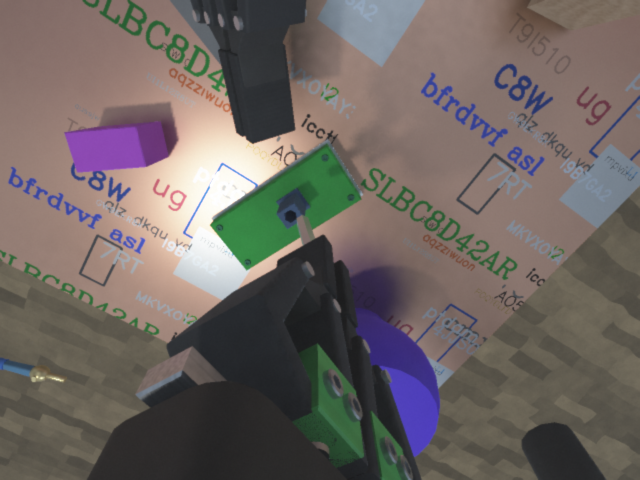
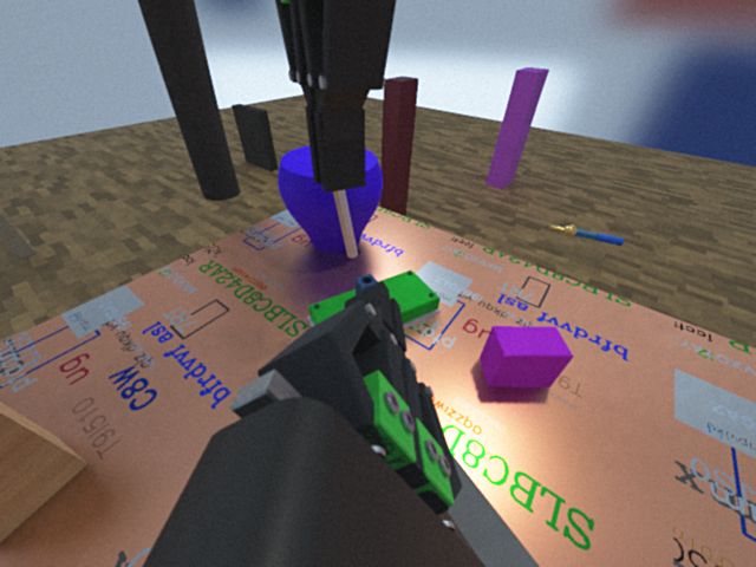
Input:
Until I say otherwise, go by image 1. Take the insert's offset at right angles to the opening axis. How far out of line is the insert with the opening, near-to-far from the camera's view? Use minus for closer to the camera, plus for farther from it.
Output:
-7.7 mm

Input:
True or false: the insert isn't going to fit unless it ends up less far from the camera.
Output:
False

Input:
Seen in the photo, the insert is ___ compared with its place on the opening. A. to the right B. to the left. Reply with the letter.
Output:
A

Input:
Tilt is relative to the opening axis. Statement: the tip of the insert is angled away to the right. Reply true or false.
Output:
false

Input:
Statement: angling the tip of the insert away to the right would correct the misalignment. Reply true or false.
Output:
true
